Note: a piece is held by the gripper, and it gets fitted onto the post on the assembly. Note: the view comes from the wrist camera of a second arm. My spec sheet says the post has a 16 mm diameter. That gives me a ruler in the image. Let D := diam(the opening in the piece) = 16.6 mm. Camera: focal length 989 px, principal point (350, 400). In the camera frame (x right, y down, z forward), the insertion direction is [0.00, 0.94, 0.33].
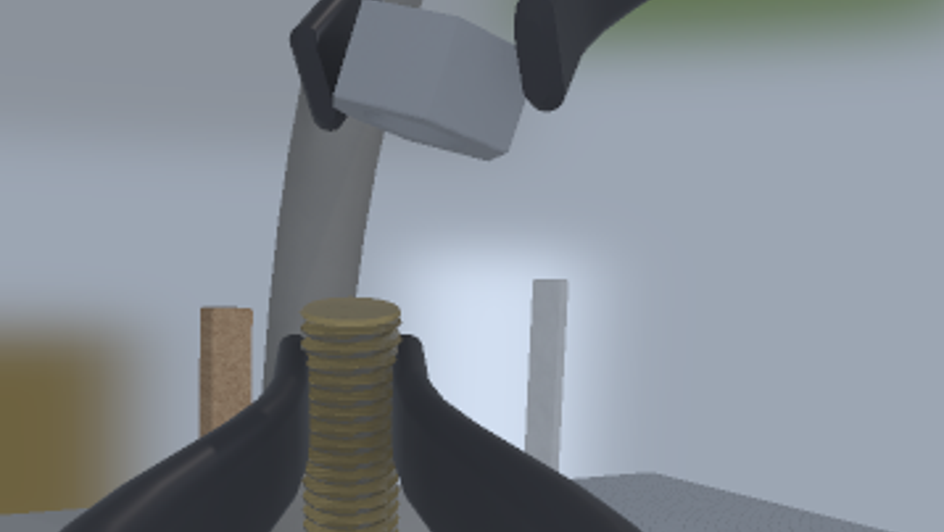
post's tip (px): (350, 307)
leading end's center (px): (415, 131)
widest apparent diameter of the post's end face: 95 px
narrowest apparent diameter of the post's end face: 23 px
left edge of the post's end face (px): (303, 307)
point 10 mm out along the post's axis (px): (350, 242)
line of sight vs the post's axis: 76 degrees
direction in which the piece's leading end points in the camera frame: [-0.30, 0.94, 0.15]
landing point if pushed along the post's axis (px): (412, 303)
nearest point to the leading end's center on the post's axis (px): (350, 132)
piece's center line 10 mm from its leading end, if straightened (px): (417, 58)
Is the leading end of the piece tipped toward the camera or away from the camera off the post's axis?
toward
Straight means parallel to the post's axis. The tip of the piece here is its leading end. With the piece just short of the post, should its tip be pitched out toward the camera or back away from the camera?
Back away from the camera
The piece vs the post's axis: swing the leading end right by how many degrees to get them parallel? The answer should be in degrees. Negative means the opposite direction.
+17
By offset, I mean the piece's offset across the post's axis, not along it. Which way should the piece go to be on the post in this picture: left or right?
left
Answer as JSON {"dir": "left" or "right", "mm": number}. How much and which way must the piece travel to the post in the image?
{"dir": "left", "mm": 9}
